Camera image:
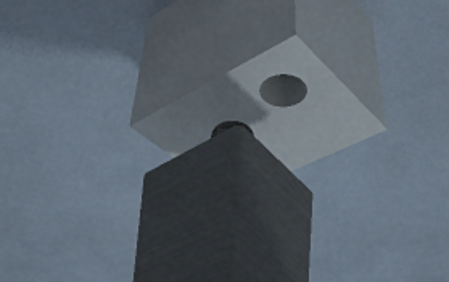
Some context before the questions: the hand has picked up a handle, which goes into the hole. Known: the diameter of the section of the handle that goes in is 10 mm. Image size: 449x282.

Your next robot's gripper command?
Tilt the handle's rear end 6° away from the camera, pivoting on its tip. Move the handle 0.0113 m right and 0.0057 m toward the camera. Then slide it straight in.
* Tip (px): [233, 135]
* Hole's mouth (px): [283, 91]
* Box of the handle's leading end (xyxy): [211, 119, 254, 149]
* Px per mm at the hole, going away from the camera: 3.0
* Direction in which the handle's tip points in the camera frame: [0.02, -0.70, 0.71]
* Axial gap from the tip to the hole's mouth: 0.0087 m
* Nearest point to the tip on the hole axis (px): [283, 119]
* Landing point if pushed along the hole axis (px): [234, 106]
